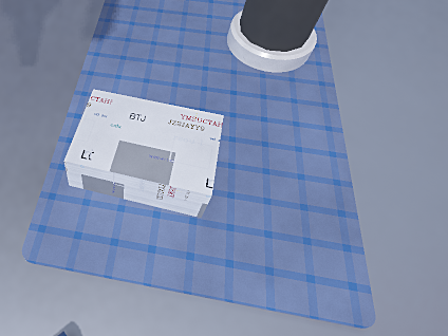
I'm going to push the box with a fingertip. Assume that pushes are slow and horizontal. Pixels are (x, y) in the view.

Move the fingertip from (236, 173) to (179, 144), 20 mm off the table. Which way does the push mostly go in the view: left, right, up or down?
left

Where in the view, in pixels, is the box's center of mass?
(145, 151)

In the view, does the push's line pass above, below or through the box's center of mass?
Above it

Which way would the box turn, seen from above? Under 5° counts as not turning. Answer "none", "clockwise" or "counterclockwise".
counterclockwise
